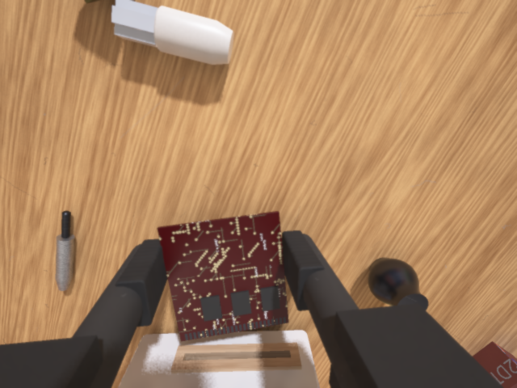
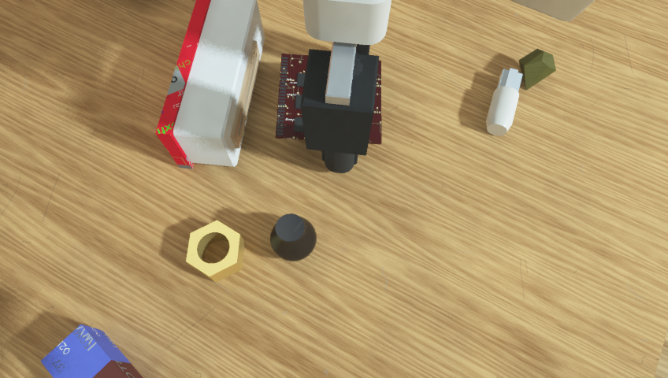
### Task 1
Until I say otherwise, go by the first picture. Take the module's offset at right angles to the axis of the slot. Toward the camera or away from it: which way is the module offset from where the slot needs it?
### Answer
Toward
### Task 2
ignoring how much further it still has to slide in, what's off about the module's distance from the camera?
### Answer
it's too close
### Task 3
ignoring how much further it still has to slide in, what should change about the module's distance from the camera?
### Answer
make it farther
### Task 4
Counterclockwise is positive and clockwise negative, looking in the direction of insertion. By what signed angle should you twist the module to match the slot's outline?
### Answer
-5°
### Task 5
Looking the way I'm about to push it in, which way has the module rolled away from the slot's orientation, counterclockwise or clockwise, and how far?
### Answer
Counterclockwise, 5°.
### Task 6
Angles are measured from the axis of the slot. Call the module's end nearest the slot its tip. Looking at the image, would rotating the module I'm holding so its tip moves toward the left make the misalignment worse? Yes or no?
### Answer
No
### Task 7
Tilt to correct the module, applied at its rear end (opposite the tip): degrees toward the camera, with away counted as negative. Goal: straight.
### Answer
6°
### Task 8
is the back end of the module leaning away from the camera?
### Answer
yes
